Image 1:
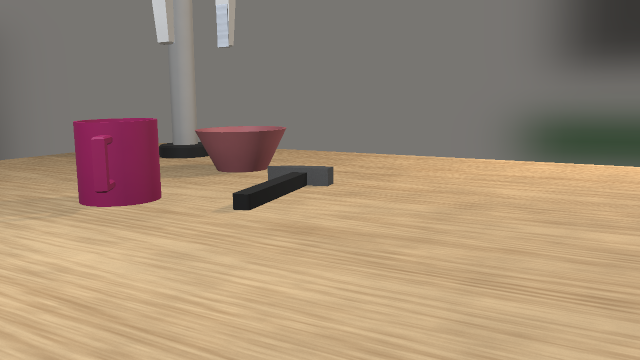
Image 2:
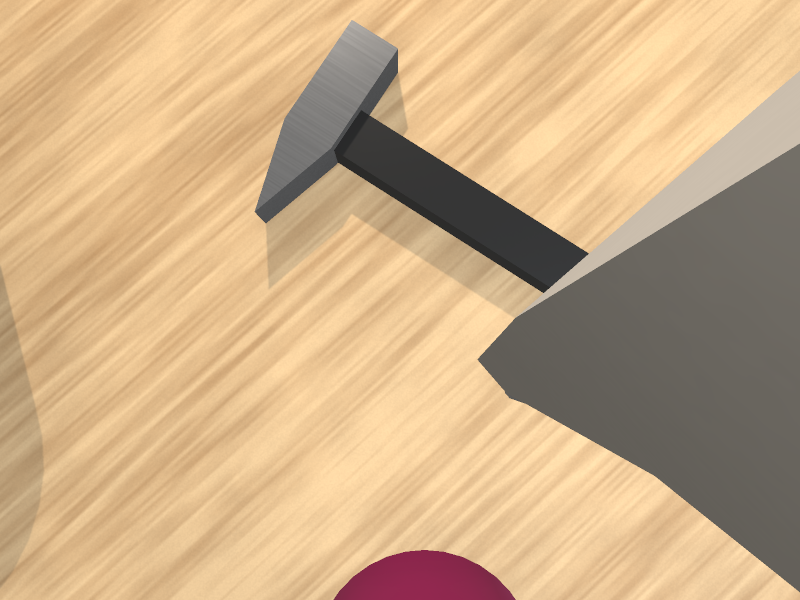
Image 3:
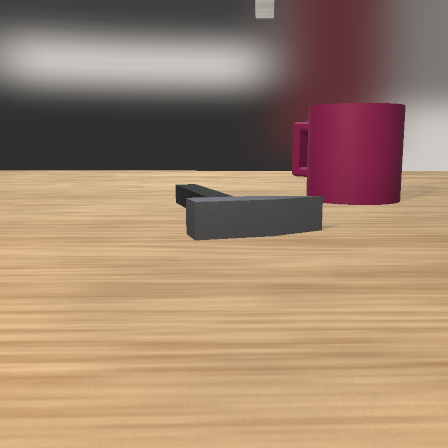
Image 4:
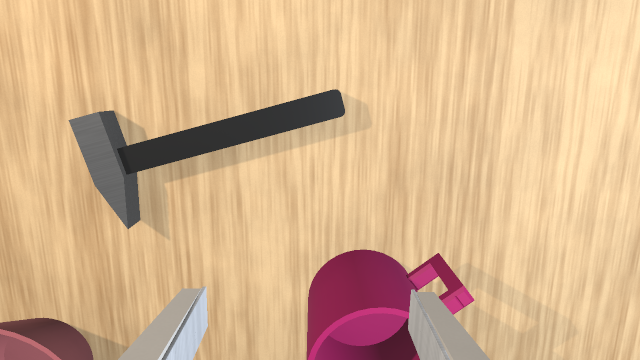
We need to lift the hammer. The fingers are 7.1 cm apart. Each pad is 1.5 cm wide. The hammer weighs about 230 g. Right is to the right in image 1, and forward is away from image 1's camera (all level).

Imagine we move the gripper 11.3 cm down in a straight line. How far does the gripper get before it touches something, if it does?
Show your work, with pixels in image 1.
Path of the gripper's tip: (197, 45) to (202, 159)
Height above the table: 15.5 cm to 4.2 cm
Nothing is in the way.
Answer: All the way
